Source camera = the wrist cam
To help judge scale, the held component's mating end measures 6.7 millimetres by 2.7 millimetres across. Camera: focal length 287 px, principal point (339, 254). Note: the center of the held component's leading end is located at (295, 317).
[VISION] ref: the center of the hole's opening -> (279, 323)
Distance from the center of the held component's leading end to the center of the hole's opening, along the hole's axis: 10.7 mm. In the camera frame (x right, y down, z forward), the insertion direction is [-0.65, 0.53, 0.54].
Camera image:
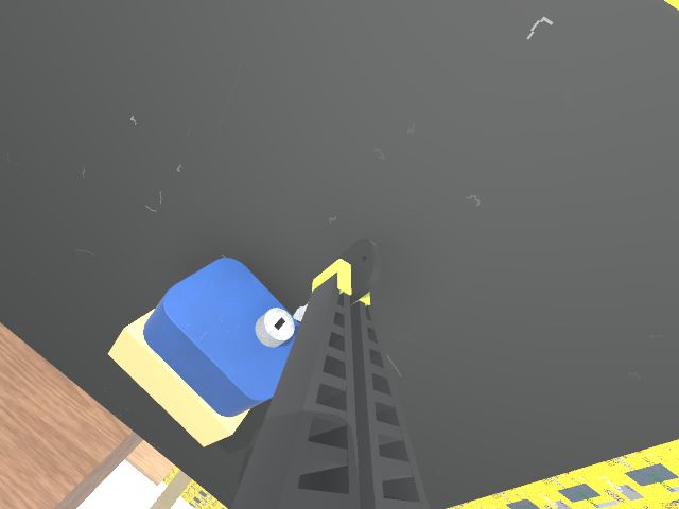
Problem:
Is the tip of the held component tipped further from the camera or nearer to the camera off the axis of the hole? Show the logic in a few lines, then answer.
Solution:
Tip at (295, 317)
50 mm back along its center line: (366, 261)
If it were straight, that would be at (366, 266)
The difference has a component of 3.0 px further from the camera
At about 1.22 px/mm, that's 3.0 / 1.22 = 2.5 mm
Its rear end leans asin(2.5 / 50) = 3° that way, so its tip points nearer to the camera
So: Nearer
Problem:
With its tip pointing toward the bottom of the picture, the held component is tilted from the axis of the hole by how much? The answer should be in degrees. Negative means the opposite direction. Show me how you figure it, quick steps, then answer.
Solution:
Tip at (295, 317)
50 mm back along its center line: (366, 261)
If it were straight, that would be at (366, 266)
The difference has a component of 3.7 px toward the top of the picture
At about 2.47 px/mm, that's 3.7 / 2.47 = 1.5 mm
Its rear end leans asin(1.5 / 50) = 2° that way, so its tip points toward the bottom of the picture
So: 2
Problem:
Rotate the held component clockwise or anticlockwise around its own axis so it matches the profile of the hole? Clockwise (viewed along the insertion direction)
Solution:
Clockwise
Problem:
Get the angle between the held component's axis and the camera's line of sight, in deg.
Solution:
46
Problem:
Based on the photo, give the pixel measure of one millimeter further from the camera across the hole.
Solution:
1.6
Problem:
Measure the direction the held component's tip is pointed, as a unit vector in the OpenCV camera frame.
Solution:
[-0.66, 0.57, 0.49]
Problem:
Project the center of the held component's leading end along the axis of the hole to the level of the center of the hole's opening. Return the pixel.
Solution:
(283, 326)
